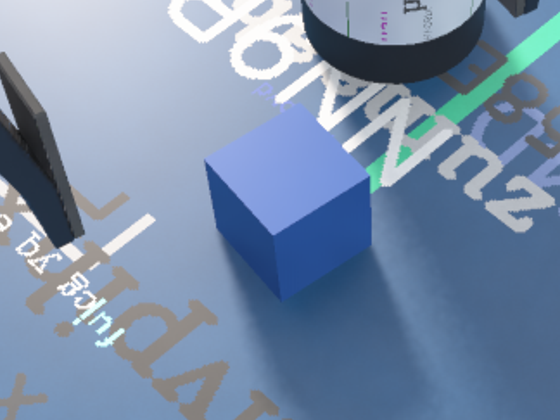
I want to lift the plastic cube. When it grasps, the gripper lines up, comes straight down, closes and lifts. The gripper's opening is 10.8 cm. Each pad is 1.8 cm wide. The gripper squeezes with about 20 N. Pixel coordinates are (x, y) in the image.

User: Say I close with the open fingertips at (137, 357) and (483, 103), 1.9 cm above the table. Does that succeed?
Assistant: Yes.
